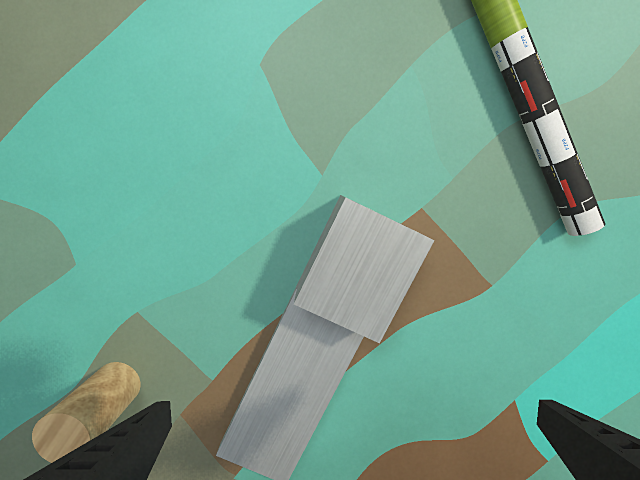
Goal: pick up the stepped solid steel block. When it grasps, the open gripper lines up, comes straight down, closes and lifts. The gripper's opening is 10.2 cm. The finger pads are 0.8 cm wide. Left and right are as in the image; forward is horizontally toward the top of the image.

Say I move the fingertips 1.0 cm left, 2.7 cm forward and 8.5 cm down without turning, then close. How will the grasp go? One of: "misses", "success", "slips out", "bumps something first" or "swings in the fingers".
swings in the fingers

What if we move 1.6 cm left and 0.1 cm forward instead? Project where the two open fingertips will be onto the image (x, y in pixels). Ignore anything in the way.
[112, 411] and [480, 409]

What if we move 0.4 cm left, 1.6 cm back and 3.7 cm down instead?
[203, 391] and [466, 390]

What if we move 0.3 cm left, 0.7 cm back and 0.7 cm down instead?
[170, 420] and [509, 419]

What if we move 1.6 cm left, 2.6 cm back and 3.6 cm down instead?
[170, 416] and [433, 414]
